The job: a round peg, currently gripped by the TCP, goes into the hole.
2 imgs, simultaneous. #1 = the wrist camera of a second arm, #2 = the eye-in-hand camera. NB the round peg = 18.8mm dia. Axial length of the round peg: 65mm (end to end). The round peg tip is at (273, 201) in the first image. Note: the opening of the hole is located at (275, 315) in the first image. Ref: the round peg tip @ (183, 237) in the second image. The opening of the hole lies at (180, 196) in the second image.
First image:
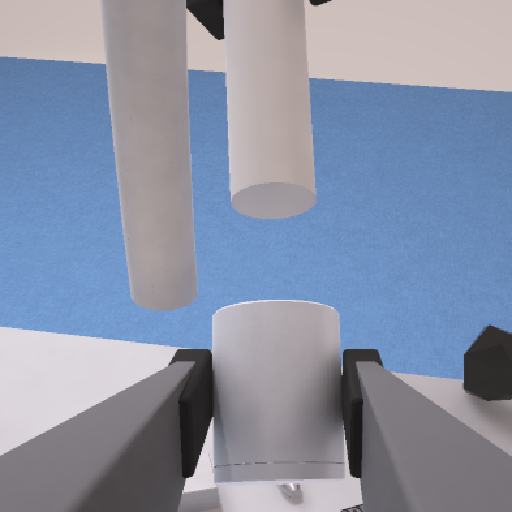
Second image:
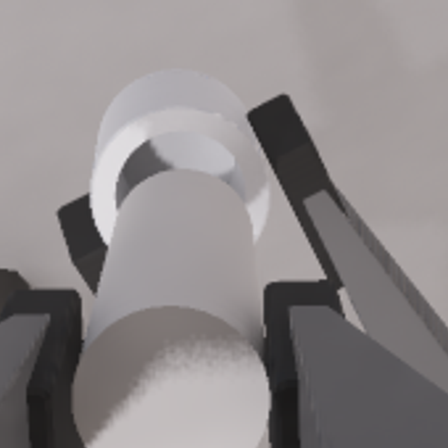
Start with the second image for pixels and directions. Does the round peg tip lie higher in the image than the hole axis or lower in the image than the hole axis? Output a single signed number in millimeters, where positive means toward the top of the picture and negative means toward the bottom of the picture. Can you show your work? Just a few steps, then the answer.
Tip at (183, 237), hole at (180, 196)
Gap along the axis ≈ 25.8 mm
Pushed straight in, it lands at (179, 193)
Its miss has a component of 2.9 px toward the top of the picture
Scale that way ≈ 6.54 px/mm
Offset = 2.9 / 6.54 = 0.4 mm
So: 0.4

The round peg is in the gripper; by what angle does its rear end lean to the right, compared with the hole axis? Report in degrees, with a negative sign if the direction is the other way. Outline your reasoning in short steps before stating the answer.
Tip at (183, 237)
50 mm back along its center line: (174, 353)
If it were straight, that would be at (193, 362)
The difference has a component of 19.0 px to the left
At about 9.67 px/mm, that's 19.0 / 9.67 = 2.0 mm
Its rear end leans asin(2.0 / 50) = 2° that way, so its tip points to the right
So: -2

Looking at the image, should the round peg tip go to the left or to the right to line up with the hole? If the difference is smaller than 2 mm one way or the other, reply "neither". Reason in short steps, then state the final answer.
Tip at (183, 237), hole at (180, 196)
Gap along the axis ≈ 25.8 mm
Pushed straight in, it lands at (179, 193)
Its miss has a component of 0.9 px to the left
Scale that way ≈ 6.69 px/mm
Offset = 0.9 / 6.69 = 0.1 mm
So: neither

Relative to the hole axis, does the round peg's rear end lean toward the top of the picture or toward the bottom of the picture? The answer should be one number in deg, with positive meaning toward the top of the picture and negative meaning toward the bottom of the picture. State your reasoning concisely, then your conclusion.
Tip at (183, 237)
50 mm back along its center line: (174, 353)
If it were straight, that would be at (193, 362)
The difference has a component of 9.5 px toward the top of the picture
At about 9.13 px/mm, that's 9.5 / 9.13 = 1.0 mm
Its rear end leans asin(1.0 / 50) = 1° that way, so its tip points toward the bottom of the picture
So: 1
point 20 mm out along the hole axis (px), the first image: (273, 226)
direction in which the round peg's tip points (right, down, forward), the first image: [0.05, 0.98, -0.20]
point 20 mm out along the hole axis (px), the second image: (183, 230)
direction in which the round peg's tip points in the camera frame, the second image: [0.01, -0.30, 0.95]
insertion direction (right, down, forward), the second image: [-0.02, -0.32, 0.95]
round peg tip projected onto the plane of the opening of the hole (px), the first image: (276, 316)
